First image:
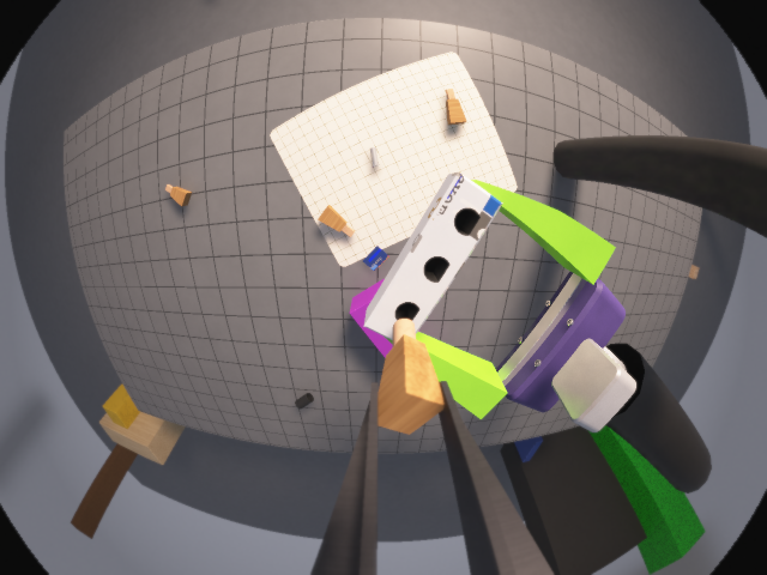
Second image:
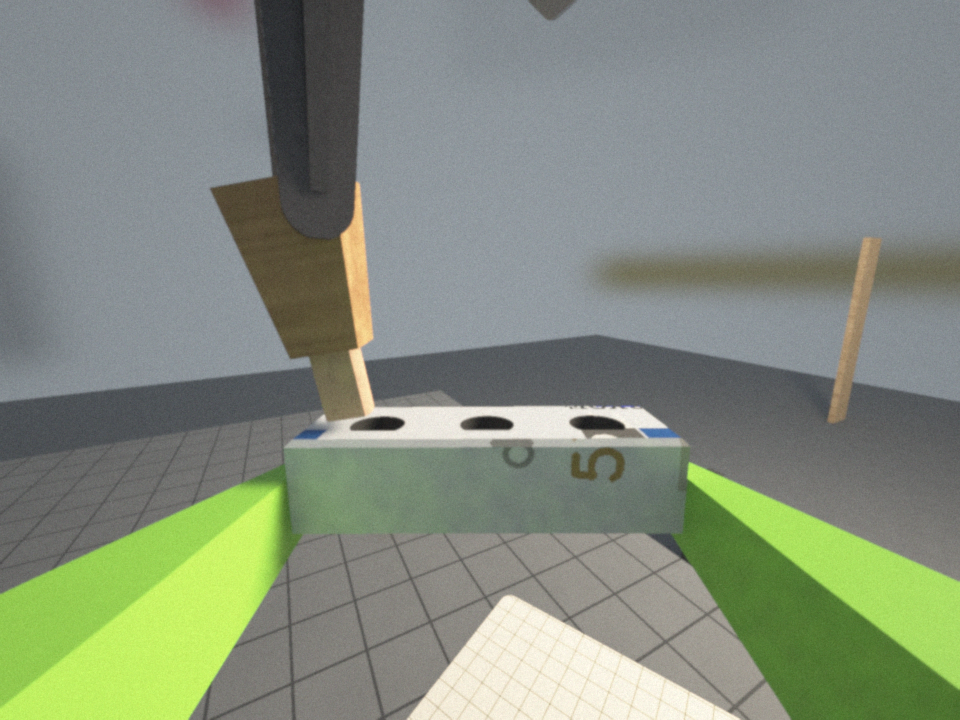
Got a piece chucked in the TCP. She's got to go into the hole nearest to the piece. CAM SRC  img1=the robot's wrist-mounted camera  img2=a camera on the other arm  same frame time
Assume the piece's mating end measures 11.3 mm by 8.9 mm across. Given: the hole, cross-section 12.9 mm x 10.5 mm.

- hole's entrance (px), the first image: (407, 313)
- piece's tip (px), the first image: (404, 327)
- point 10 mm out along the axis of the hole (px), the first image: (409, 323)
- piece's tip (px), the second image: (351, 414)
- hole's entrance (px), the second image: (377, 424)
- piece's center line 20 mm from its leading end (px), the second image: (330, 333)
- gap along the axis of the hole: 3.1 mm
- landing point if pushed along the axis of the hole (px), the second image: (351, 426)
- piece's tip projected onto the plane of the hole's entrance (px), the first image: (403, 324)
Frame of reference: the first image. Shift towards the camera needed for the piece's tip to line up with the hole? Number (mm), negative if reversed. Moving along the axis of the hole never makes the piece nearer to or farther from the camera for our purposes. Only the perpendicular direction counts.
+5.5
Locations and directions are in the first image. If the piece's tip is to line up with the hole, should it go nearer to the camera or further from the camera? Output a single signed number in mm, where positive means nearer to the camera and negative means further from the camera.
+5.5
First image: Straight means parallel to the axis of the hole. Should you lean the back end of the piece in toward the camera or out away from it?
toward
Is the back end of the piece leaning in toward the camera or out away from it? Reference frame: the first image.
away
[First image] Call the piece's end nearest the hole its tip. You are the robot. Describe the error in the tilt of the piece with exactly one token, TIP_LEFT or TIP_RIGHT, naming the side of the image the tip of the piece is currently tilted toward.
TIP_RIGHT
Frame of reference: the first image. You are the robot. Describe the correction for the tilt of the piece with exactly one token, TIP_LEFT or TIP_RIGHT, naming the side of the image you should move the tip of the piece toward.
TIP_LEFT
